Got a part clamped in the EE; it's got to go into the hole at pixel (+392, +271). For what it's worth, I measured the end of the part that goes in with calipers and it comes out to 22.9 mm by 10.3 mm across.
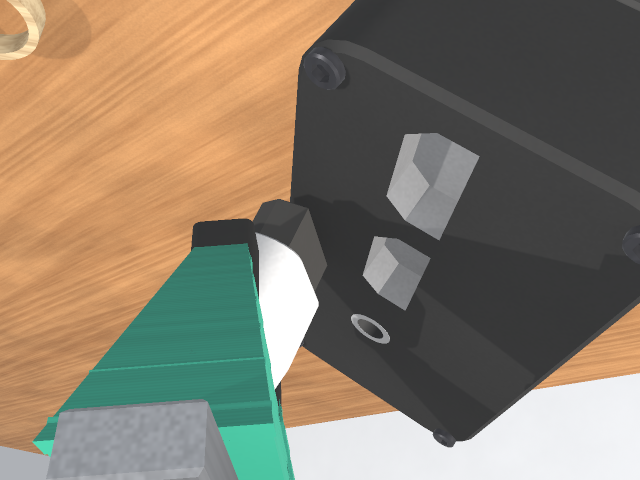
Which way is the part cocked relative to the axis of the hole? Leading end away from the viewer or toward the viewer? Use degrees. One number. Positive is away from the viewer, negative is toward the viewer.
-3.8
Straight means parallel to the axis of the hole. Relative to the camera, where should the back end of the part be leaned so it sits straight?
Toward the camera
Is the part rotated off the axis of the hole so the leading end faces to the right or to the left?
left
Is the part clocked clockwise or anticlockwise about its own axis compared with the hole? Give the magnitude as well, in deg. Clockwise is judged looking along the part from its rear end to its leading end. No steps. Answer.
11.7 degrees anticlockwise
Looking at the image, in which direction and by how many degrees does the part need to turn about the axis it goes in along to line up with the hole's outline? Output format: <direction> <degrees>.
clockwise 11.7
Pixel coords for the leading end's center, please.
(295, 230)
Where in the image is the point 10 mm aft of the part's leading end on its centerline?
(273, 273)
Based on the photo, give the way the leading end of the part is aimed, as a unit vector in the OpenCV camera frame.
[0.41, -0.83, 0.38]
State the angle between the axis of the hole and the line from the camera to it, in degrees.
62.2
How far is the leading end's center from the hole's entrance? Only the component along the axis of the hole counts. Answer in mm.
3.7 mm
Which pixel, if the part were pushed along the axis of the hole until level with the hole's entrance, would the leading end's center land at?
(306, 217)
